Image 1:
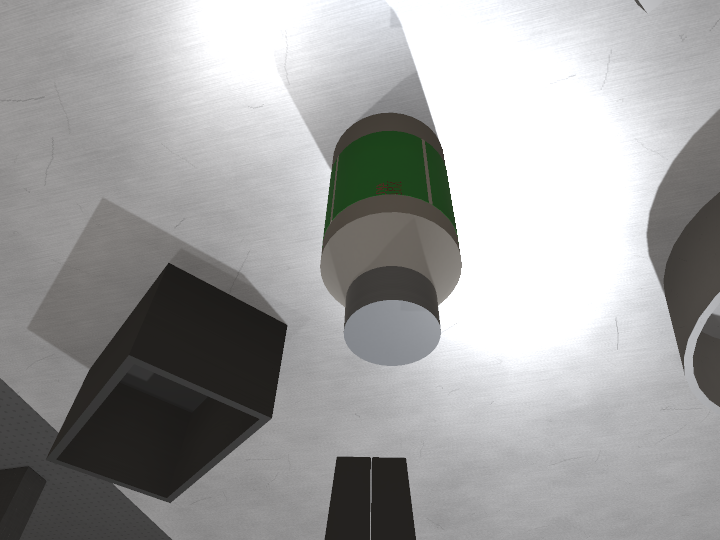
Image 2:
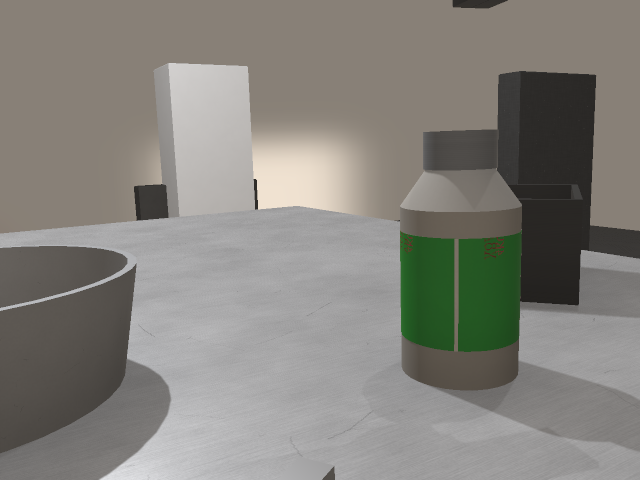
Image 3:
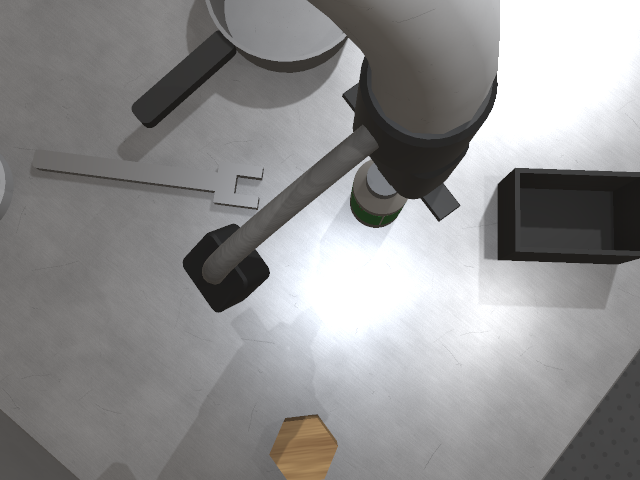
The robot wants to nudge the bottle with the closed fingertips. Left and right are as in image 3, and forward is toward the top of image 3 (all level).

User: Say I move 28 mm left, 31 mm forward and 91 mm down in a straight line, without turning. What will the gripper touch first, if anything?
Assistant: The bottle
